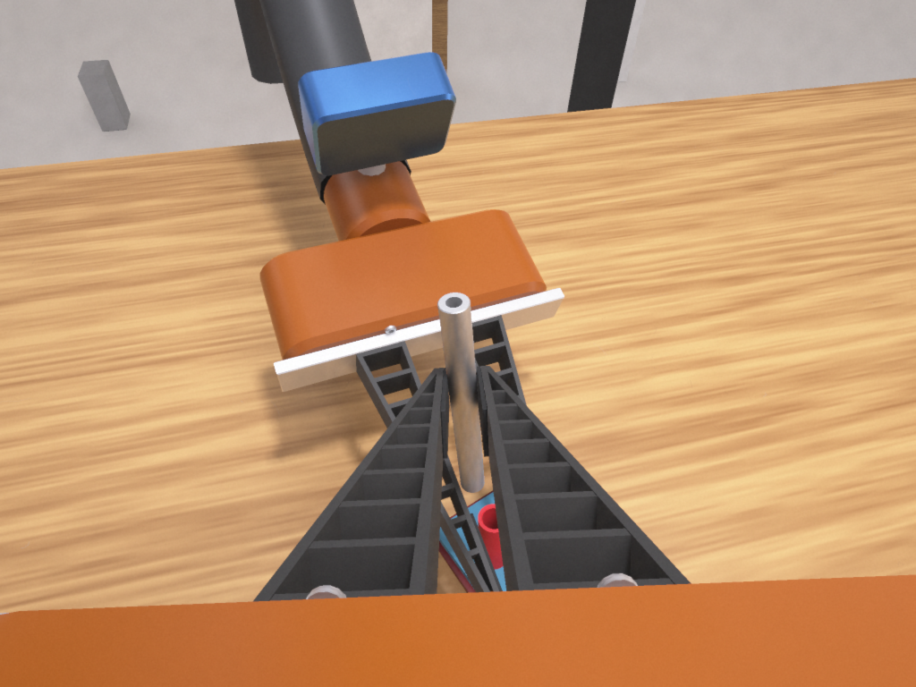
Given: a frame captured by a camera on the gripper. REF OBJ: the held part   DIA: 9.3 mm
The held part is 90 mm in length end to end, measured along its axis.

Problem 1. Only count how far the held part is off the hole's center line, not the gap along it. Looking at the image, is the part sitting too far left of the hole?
Yes

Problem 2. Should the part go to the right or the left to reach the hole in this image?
The right

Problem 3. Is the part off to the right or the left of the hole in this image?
The left

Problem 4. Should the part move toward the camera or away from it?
toward

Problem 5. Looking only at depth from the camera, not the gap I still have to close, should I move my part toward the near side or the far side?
Toward the near side.

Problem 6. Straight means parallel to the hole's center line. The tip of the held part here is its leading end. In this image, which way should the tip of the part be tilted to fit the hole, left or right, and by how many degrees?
Left, 2 degrees
